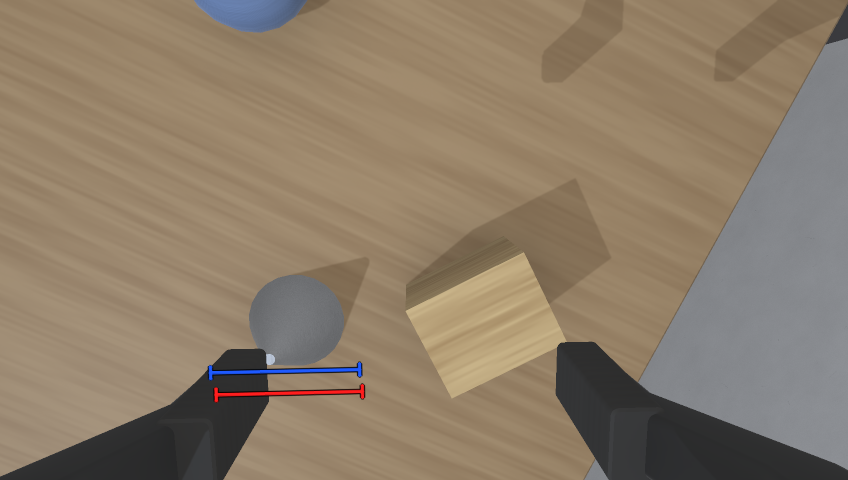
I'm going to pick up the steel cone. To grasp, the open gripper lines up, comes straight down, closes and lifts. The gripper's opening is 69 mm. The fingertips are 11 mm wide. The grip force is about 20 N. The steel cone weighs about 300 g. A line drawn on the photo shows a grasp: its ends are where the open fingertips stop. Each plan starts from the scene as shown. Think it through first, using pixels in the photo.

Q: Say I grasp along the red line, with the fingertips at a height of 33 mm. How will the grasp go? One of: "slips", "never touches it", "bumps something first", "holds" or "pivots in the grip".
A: Open fingertips: (216, 394) and (362, 391)
Way in: clear.
Between the pads: nothing. They close 9 mm to the side of it.
Answer: never touches it

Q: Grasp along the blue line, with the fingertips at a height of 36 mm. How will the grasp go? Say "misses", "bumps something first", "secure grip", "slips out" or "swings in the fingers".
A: Open fingertips: (210, 372) and (359, 369)
Way in: clear.
The fingers overlap it by 6 mm from their tips.
They meet a corner or a slope.
That's too steep for friction to hold.
Answer: slips out
